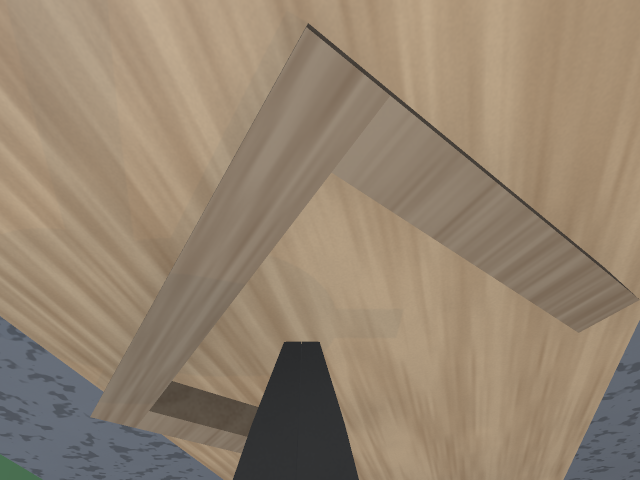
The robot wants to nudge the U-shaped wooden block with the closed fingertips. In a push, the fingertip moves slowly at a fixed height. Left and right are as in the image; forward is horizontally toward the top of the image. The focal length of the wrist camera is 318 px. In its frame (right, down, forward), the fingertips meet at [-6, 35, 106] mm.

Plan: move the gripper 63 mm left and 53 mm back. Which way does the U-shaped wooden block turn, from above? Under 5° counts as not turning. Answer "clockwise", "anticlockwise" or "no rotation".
no rotation

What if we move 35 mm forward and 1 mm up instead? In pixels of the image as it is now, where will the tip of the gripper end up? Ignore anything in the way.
[297, 271]
